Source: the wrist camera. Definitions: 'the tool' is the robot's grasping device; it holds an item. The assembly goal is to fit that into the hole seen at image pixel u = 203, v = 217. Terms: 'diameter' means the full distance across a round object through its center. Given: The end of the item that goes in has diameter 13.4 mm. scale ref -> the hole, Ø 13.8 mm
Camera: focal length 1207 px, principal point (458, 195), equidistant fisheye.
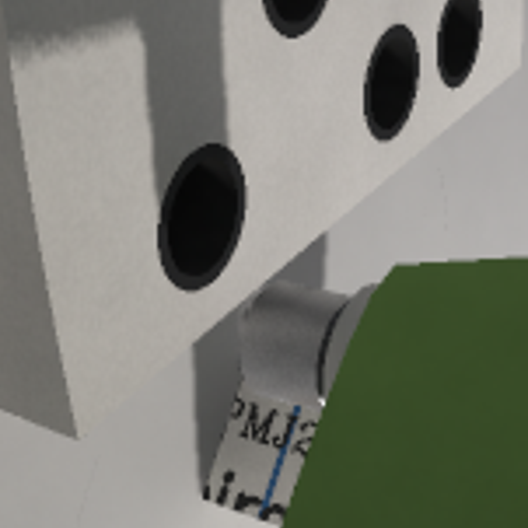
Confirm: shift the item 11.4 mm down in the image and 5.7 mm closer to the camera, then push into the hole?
Not yet. That move goes the wrong way. Tilt the item's rear end 2.1° down in the image and 2.6° farther from the camera, pivoting on its tip. Move the item 11.4 mm up in the image and 5.7 mm closer to the camera. Then slide it straight in.
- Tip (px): (259, 335)
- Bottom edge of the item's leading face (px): (250, 374)
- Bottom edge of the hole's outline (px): (188, 275)
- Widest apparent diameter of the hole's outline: 120 px
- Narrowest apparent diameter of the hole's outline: 66 px
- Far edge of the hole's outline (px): (234, 228)
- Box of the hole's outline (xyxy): [167, 158, 237, 276]
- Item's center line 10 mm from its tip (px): (333, 353)
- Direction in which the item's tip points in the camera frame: [-0.90, -0.14, 0.41]
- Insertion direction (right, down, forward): [-0.91, -0.19, 0.38]
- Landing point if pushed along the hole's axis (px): (204, 319)
